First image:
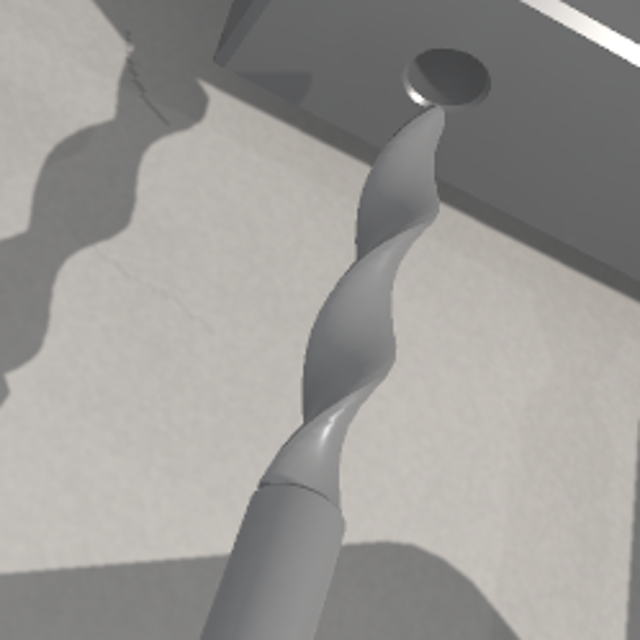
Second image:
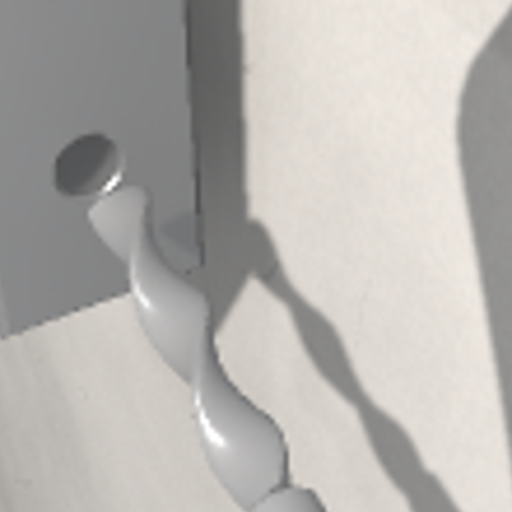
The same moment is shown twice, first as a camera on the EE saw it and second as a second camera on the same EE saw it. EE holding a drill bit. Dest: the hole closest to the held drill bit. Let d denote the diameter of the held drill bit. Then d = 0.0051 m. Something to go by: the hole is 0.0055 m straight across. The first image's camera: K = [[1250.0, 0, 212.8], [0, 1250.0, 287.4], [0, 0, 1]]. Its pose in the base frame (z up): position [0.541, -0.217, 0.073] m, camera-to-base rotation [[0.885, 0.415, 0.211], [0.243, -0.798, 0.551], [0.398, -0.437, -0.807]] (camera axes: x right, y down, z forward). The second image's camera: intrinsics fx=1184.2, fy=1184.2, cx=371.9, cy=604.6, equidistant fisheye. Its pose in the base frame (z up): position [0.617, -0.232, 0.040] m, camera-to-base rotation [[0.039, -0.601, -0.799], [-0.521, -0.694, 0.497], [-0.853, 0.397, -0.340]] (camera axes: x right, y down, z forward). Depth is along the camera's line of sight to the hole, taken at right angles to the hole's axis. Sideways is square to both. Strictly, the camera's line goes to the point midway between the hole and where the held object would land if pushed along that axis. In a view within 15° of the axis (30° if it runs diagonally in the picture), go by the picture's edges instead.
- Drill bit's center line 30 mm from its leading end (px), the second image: [271, 496]
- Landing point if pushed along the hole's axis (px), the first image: [434, 80]
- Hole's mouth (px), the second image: [89, 167]
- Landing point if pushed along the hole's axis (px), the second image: [95, 173]
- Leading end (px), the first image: [423, 131]
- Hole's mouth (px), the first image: [446, 81]
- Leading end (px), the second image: [118, 202]
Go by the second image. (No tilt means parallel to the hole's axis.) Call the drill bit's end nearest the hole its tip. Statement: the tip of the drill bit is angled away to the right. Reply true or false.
true
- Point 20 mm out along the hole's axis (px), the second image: [196, 300]
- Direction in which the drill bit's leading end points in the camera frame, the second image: [-0.43, -0.79, 0.42]
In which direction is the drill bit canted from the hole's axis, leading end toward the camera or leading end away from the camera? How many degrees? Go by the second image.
Toward, 4 degrees
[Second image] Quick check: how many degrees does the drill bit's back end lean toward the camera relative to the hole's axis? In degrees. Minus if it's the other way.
-4
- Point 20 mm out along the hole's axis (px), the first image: [400, 315]
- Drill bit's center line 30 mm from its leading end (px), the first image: [305, 491]
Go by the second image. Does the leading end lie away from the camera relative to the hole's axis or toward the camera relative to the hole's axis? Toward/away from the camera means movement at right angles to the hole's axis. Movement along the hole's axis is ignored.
Away
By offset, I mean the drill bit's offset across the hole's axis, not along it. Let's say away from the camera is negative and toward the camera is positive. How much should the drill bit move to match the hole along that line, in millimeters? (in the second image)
+0.8 mm
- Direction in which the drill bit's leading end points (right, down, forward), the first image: [0.31, -0.70, 0.64]
